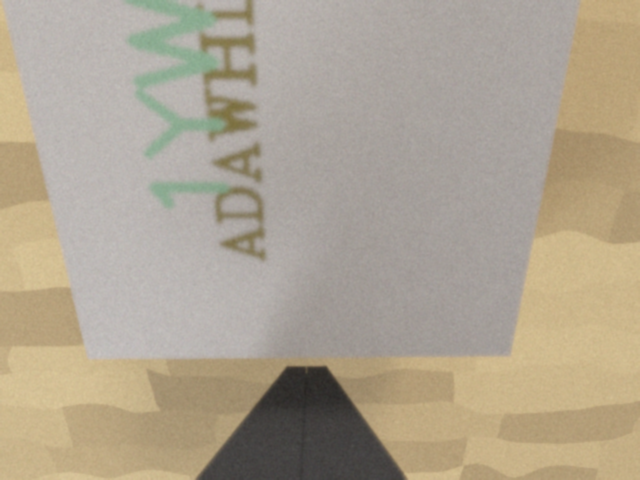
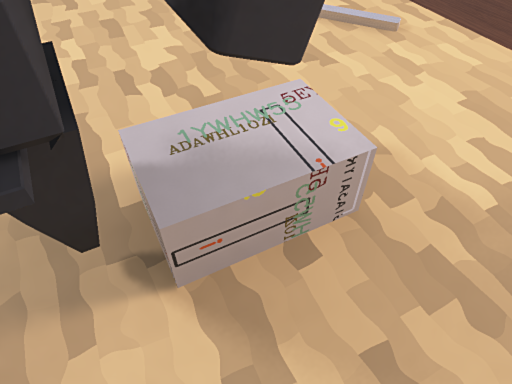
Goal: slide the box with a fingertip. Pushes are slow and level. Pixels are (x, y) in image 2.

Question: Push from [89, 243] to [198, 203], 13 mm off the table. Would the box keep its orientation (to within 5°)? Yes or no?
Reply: Yes
